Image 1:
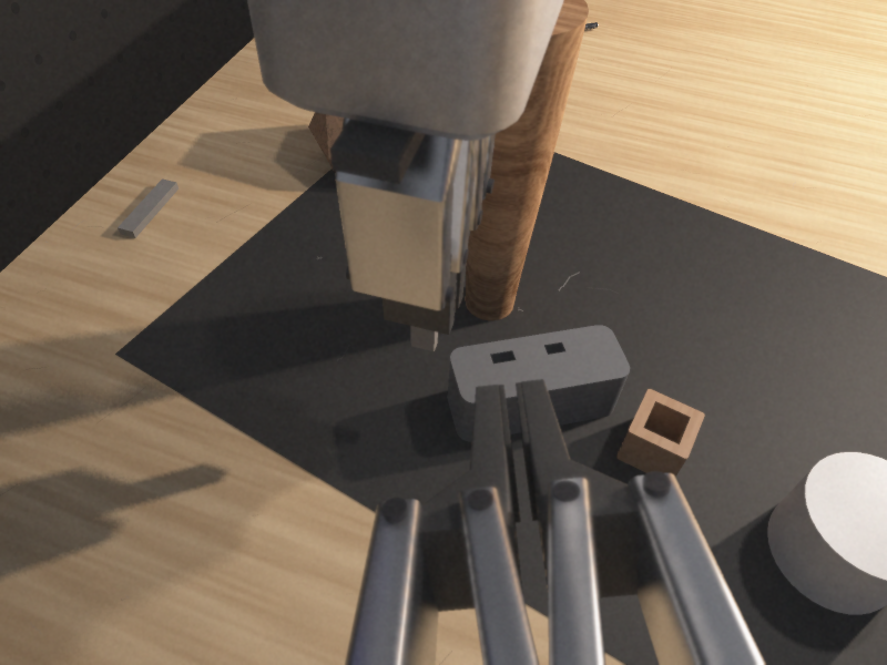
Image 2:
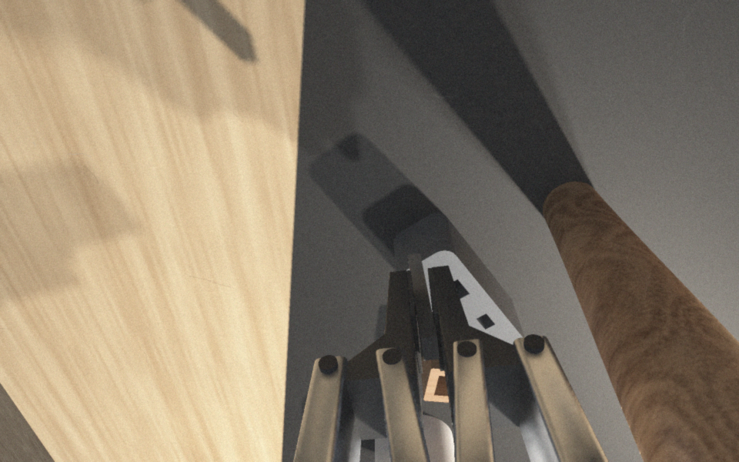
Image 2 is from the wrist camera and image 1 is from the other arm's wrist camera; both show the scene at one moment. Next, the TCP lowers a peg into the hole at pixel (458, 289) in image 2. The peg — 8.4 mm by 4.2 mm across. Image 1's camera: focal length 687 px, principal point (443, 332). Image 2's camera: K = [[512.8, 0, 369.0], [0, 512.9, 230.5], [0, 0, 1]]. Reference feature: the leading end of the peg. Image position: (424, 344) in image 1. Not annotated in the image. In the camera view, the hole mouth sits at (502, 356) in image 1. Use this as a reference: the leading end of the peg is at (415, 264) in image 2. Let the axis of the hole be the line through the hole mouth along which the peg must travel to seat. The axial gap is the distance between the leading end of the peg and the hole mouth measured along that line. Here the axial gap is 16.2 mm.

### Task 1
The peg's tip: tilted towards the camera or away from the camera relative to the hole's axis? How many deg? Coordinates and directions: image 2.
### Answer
1 degree away
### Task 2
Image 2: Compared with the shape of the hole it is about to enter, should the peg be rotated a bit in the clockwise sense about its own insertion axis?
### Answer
No
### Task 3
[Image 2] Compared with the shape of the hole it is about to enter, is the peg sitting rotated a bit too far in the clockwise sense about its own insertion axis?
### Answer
Yes
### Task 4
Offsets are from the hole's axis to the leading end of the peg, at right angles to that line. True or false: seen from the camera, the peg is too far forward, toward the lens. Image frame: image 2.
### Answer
True
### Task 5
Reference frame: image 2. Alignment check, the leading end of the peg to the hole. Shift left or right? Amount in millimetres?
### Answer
14 mm right
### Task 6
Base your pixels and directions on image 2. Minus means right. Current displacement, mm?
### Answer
14 mm
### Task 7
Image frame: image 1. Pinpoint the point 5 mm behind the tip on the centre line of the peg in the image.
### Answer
(424, 335)
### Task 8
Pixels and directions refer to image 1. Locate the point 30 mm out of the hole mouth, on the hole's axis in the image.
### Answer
(511, 304)
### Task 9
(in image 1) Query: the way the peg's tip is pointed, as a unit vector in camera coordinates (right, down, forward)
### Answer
[-0.02, 0.66, 0.75]
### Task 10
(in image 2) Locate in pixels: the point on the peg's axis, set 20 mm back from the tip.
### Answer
(422, 302)
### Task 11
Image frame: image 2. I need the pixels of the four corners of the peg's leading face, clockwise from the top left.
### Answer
(407, 254), (420, 253), (422, 273), (410, 275)
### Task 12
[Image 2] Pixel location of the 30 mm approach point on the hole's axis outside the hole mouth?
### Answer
(470, 346)
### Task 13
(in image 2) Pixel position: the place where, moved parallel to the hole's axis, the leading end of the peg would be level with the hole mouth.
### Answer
(412, 237)
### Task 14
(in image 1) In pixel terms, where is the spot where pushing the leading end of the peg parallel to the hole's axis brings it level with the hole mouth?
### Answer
(423, 371)
